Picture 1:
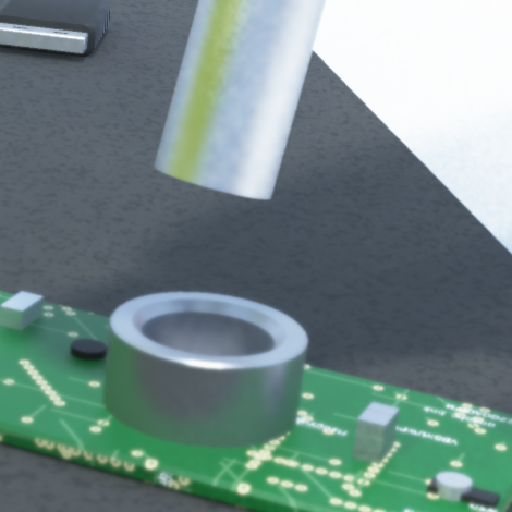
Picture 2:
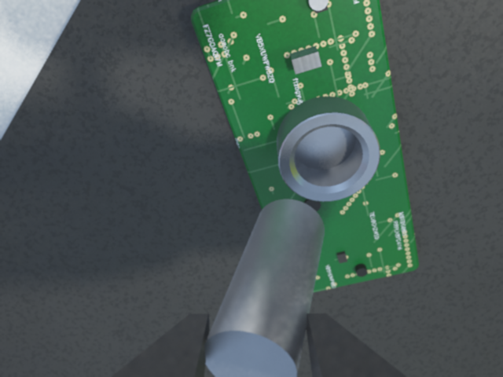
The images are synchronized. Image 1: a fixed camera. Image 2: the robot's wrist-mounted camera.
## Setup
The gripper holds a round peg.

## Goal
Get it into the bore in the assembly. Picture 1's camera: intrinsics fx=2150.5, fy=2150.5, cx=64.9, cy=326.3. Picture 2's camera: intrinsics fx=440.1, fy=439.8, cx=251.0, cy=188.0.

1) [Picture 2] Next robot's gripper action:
Tilt the round peg's tail end 14° to the right and 4° further from the camera, pivoting on its tip. Shift the round peg 1.56 cm to the right and 0.91 cm nearer to the camera. Then slide it straight in.

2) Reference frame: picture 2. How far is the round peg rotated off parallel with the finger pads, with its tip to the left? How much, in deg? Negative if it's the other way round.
-14
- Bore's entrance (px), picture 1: (209, 326)
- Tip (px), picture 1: (212, 182)
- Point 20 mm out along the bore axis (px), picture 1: (222, 211)
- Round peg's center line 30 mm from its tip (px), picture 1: (260, 8)
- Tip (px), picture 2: (290, 227)
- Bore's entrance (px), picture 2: (329, 160)
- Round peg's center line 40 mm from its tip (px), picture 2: (258, 332)
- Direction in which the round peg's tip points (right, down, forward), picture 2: [0.25, -0.52, 0.82]
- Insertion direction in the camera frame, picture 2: [0.01, -0.54, 0.84]
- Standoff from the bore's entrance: 1.92 cm
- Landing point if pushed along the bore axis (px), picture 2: (286, 192)
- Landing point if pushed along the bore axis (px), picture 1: (200, 288)

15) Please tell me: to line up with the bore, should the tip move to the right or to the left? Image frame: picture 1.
Right

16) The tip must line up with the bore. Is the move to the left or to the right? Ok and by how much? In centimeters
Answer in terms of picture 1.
Right, 0.22 cm

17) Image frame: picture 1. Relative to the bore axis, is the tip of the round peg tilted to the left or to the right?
Left

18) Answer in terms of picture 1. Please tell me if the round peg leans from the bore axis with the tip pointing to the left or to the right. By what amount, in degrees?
Left, 9°
